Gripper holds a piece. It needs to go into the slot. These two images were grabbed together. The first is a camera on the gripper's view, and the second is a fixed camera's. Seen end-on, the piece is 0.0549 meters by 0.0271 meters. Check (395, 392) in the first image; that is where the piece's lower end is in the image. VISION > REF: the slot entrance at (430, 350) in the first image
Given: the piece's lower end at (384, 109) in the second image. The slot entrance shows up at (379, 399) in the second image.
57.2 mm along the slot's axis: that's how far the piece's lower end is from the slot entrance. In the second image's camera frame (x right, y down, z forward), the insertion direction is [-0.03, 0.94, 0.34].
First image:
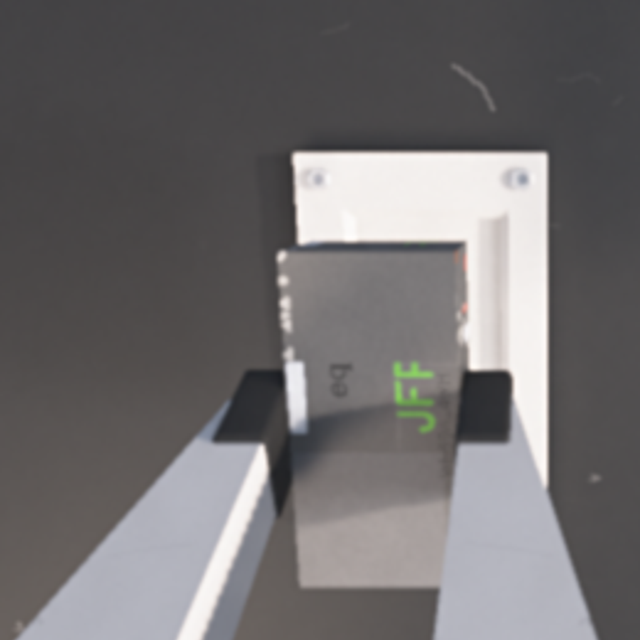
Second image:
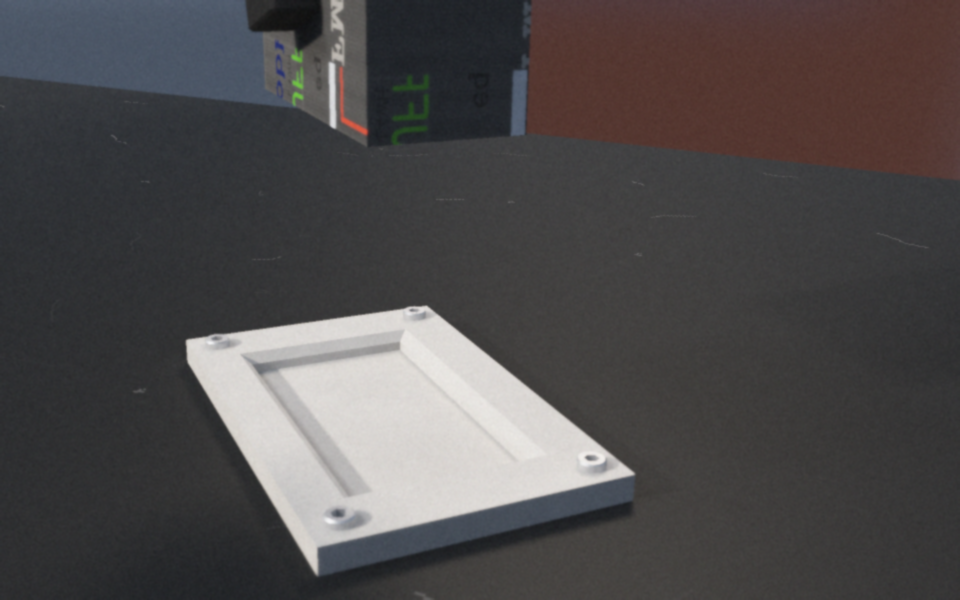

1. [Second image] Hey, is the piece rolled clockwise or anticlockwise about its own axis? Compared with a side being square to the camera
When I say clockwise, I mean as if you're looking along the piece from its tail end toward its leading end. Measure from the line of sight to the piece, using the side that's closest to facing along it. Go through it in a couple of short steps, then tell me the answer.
Across its leading end, its midline runs from (309, 114) to (454, 105)
Square to the camera, that would run from (306, 109) to (461, 110)
So it's rolled about 21° anticlockwise
Final answer: Anticlockwise
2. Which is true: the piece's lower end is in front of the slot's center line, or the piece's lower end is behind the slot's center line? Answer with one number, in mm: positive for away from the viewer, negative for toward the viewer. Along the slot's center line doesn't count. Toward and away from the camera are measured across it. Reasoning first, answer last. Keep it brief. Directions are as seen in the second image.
The second image: leading end at (384, 109), slot at (379, 399)
The first image: leading end at (395, 392), slot at (430, 350)
Let g be the gap along the axis, d the offset away from the second image's camera, and s the offset to the right in the second image
s ≈ 1.1 mm
In the second image it looks 50.6 mm out along the axis: 0.91 g + 0.42 d = 50.6
In the first image it looks 9.8 mm out along the axis: 0.22 g + 0.96 d + 0.16 s = 9.8
Solving: g = 57.0 mm, d = -3.0 mm
Final answer: -3.0
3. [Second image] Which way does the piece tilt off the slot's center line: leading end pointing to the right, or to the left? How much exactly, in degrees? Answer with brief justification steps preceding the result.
Leading end at (384, 109)
10 mm back along its center line: (383, 52)
If it were straight, that would be at (384, 52)
The difference has a component of 0.1 px to the left
At about 5.82 px/mm, that's 0.1 / 5.82 = 0.0 mm
Its tail end leans asin(0.0 / 10) = 0° that way
Final answer: 0 degrees
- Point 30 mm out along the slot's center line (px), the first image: (414, 377)
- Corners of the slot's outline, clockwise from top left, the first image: (352, 217), (500, 217), (502, 474), (364, 474)
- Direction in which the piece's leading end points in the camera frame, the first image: [0.00, -0.26, 0.97]
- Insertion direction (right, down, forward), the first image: [0.00, -0.26, 0.97]
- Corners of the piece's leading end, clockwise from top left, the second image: (265, 88), (396, 82), (526, 135), (367, 147)
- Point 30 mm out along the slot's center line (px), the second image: (378, 253)
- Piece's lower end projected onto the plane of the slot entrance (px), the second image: (385, 406)
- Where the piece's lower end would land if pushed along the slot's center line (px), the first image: (429, 337)
